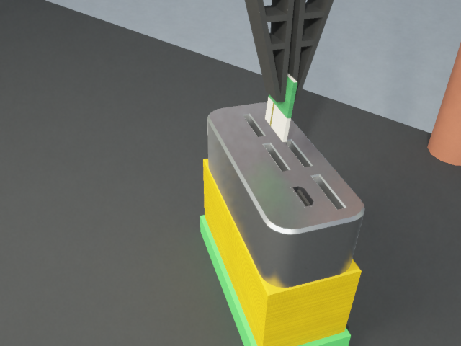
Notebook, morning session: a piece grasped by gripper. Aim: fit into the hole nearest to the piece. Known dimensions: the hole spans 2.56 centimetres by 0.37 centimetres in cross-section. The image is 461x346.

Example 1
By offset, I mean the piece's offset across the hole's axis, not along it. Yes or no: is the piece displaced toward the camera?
No

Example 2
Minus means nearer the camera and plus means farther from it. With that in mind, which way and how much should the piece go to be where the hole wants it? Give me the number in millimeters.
-4 mm

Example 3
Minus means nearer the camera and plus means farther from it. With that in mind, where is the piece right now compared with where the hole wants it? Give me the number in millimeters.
+4 mm

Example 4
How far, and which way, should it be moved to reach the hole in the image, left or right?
2 mm right

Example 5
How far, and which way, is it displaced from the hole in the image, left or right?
2 mm left

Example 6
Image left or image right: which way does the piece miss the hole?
Image left

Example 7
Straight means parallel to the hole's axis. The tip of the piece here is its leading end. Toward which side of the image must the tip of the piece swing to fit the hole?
Right
